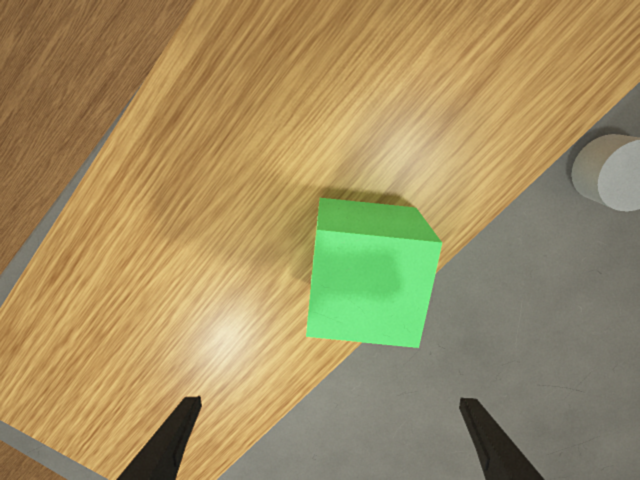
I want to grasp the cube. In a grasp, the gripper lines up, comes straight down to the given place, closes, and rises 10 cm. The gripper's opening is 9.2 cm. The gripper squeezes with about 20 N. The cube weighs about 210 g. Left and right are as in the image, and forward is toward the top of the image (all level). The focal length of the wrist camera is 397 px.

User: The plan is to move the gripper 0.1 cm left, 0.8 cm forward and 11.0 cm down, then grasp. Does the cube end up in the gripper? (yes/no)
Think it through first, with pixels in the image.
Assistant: Open fingertips: (251, 258) and (403, 258)
Their height above the table: 2.2 cm
Way in: a finger hits the cube at (417, 284).
Answer: no
